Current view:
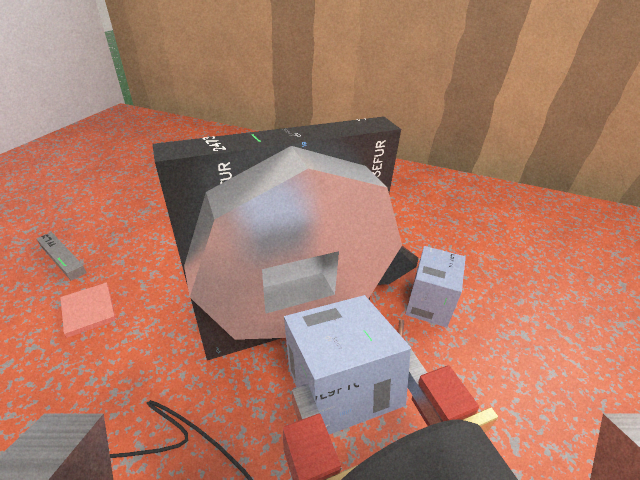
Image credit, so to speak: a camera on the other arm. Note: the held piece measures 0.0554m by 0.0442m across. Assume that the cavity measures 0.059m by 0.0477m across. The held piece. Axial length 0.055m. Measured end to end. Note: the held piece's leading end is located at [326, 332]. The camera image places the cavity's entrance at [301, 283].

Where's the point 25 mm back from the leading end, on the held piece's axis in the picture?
[341, 357]

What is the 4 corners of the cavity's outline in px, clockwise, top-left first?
[261, 269], [339, 251], [334, 294], [265, 313]

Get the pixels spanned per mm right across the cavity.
1.3

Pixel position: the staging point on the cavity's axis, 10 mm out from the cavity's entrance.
[306, 292]

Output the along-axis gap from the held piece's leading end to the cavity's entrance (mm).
49.8

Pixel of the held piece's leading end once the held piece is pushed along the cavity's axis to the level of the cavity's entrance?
[301, 281]

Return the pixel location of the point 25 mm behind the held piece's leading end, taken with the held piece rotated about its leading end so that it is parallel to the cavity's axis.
[342, 363]

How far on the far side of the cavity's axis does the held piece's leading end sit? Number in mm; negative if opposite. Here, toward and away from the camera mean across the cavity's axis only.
-1.8

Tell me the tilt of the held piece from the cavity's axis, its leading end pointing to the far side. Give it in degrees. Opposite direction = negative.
13.8

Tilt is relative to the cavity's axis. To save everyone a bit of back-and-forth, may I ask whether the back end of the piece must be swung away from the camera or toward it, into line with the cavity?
Away

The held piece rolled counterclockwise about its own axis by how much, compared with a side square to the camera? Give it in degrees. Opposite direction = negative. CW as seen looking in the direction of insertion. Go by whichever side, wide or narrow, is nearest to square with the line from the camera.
-22.7
